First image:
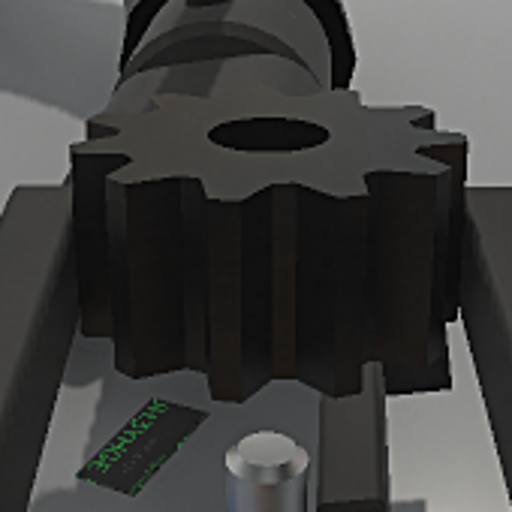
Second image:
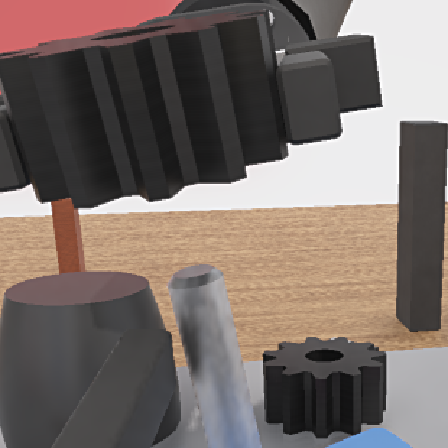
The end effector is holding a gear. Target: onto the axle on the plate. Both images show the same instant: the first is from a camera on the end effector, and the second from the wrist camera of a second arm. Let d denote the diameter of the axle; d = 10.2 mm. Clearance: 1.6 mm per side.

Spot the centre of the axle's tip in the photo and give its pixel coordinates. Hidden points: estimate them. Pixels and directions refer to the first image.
(266, 448)
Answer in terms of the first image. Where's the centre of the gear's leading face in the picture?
(268, 312)
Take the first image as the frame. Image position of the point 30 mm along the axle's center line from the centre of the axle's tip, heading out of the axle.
(267, 225)
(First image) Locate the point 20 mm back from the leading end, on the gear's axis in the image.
(268, 145)
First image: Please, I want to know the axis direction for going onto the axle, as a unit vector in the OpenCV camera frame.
[-0.01, 0.91, 0.41]
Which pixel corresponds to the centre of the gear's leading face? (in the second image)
(166, 166)
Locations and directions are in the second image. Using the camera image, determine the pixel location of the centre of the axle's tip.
(193, 271)
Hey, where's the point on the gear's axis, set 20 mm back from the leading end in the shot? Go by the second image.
(135, 41)
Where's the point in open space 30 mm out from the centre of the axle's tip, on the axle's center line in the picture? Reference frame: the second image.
(152, 98)
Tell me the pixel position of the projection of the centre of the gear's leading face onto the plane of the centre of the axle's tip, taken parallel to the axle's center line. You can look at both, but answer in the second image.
(191, 272)
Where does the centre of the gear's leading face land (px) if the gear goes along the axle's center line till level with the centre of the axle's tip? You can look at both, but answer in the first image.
(268, 447)
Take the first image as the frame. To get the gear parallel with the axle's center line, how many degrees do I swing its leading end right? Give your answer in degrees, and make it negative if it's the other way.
0
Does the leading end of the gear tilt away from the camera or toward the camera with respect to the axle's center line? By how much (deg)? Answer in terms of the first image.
Toward, 4°
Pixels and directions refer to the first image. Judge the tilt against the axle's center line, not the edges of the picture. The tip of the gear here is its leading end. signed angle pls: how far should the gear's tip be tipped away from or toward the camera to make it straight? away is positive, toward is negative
+4°
